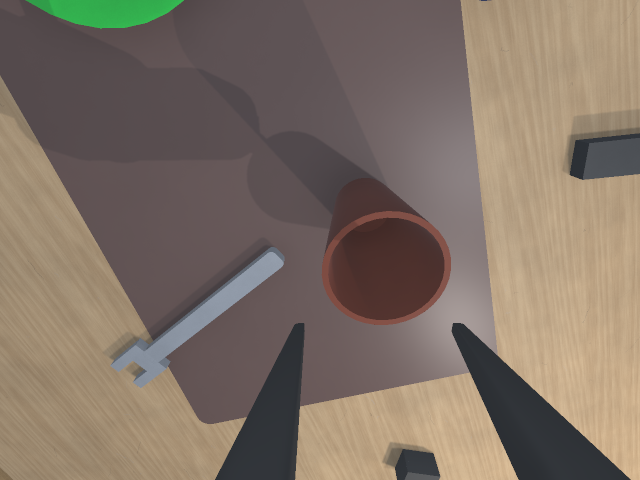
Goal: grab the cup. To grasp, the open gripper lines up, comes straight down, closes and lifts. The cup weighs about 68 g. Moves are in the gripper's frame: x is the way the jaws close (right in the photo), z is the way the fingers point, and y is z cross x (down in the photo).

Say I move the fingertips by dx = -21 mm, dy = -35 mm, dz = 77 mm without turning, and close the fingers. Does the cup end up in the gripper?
No.
